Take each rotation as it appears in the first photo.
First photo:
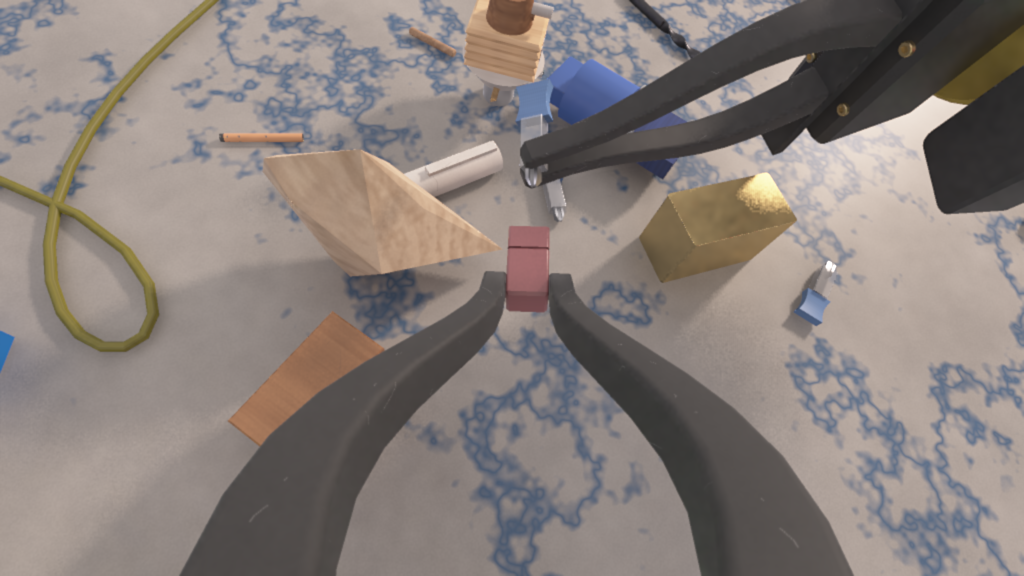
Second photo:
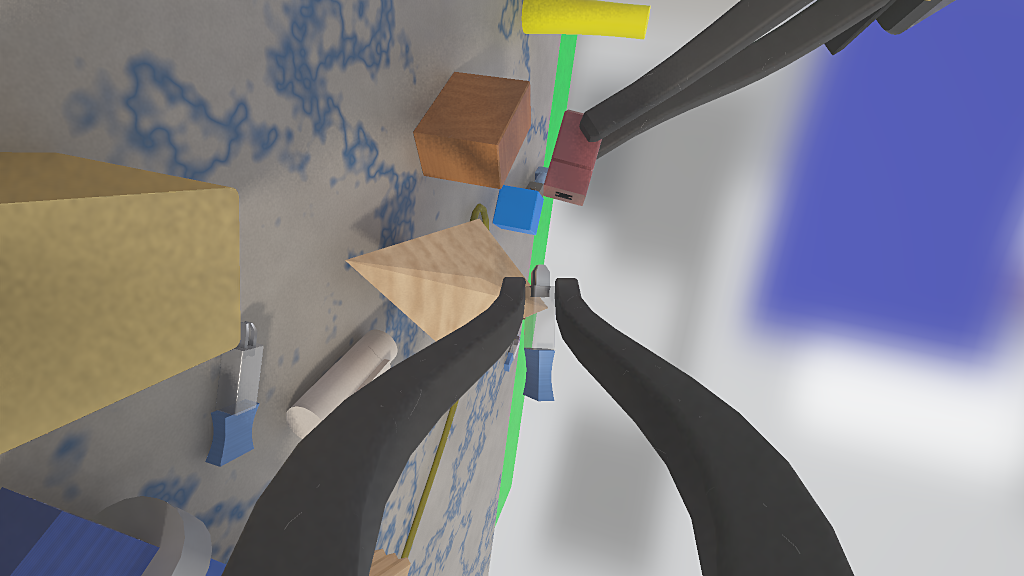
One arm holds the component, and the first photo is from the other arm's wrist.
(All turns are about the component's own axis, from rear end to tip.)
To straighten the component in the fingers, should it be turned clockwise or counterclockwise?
clockwise
